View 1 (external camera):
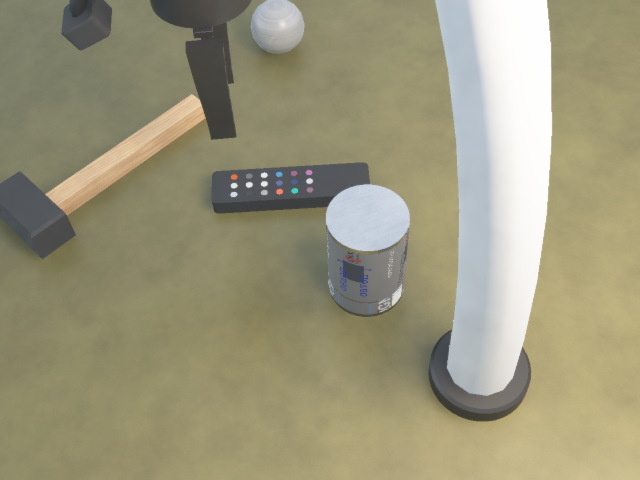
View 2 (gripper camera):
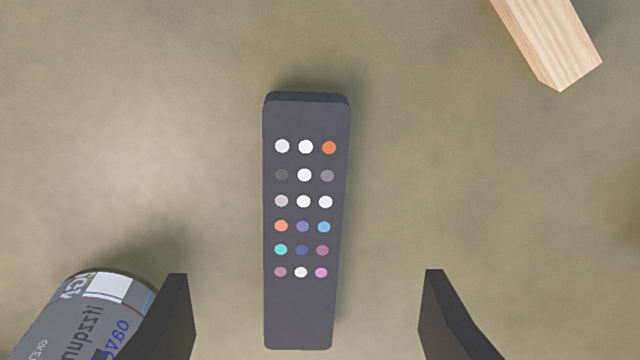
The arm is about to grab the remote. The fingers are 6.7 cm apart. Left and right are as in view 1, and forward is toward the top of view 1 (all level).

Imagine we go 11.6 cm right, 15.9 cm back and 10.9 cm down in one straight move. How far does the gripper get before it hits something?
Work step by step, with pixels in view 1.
Path of the gripper's tip: (222, 109) to (349, 310)
Height above the table: 13.1 cm to 2.2 cm
After 18.5 cm, a finger hits the can at (334, 244).
Answer: About 18.5 cm
